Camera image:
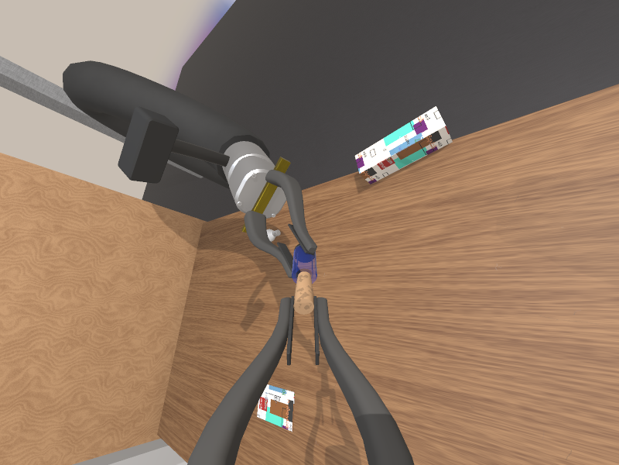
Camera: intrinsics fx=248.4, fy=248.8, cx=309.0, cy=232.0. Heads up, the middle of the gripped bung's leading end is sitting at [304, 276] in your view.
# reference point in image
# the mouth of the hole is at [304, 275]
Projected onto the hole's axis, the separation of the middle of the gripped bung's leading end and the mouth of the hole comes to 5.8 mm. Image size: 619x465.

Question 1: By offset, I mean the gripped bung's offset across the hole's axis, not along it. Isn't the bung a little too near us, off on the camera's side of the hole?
Yes
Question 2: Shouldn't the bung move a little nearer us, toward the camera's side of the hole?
No
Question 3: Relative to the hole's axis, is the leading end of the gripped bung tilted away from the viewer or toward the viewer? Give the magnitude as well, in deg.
0°
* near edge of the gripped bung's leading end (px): [304, 271]
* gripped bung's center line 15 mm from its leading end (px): [304, 291]
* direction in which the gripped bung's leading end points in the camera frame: [-0.01, -0.45, 0.90]
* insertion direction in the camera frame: [-0.01, -0.45, 0.90]
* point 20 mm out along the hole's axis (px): [304, 294]
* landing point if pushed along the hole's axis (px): [304, 271]
